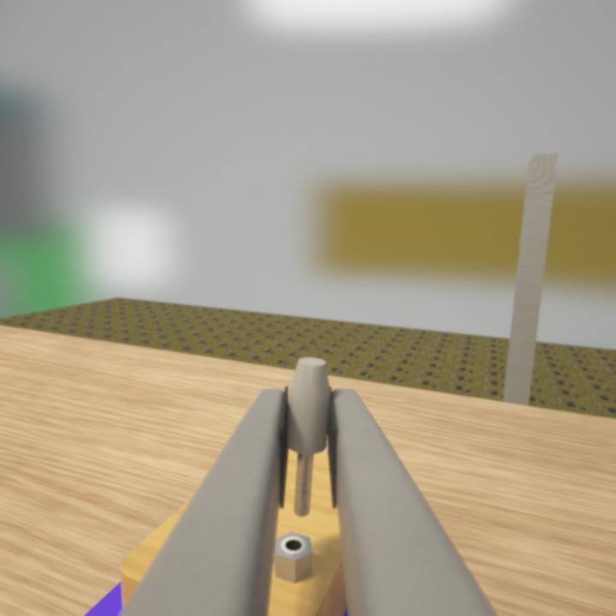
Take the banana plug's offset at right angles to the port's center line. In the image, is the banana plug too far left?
No

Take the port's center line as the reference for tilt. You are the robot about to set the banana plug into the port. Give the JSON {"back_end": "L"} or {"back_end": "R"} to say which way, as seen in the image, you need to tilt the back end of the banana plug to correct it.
{"back_end": "L"}

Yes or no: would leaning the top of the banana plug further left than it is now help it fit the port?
yes

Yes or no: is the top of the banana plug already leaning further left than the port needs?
no

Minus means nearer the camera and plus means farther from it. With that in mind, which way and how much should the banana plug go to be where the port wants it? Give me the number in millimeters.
+1.6 mm
